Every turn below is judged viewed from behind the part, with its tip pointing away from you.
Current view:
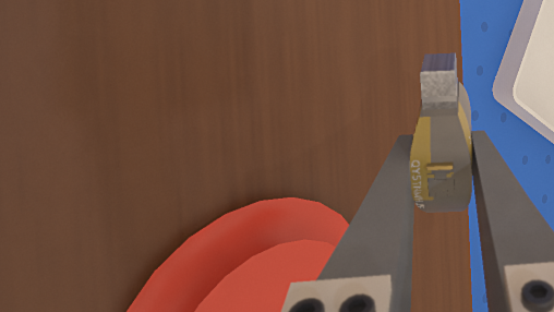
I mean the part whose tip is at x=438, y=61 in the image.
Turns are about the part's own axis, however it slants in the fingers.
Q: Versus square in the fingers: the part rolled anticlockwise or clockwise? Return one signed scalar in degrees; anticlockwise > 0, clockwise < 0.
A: +4
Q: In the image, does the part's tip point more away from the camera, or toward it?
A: toward
